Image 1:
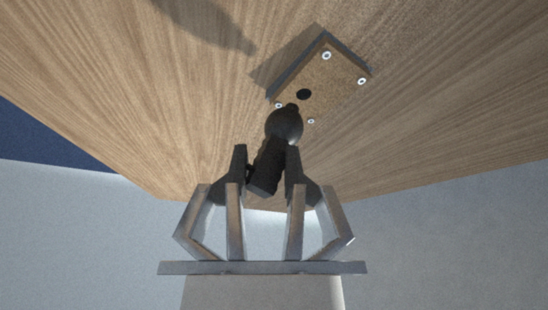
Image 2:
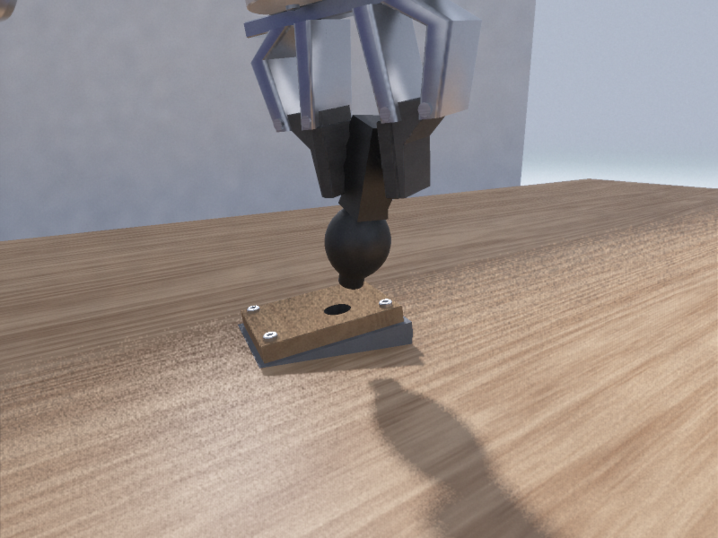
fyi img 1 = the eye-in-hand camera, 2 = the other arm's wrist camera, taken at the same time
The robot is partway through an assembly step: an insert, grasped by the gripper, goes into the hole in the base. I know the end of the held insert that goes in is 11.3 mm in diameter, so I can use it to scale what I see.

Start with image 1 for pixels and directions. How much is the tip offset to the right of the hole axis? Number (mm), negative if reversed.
-10
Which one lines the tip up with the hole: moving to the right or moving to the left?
Right
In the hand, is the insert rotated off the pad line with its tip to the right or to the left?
Right
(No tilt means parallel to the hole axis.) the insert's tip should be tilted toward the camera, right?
yes
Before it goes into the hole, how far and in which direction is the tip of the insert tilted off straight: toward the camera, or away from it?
4.7° away from the camera
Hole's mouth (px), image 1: (303, 94)
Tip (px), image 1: (292, 108)
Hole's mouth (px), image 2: (337, 309)
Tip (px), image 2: (350, 282)
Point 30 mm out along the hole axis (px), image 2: (327, 246)
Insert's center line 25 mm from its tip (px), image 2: (359, 232)
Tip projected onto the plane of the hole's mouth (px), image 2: (355, 311)
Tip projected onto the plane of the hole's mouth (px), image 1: (291, 94)
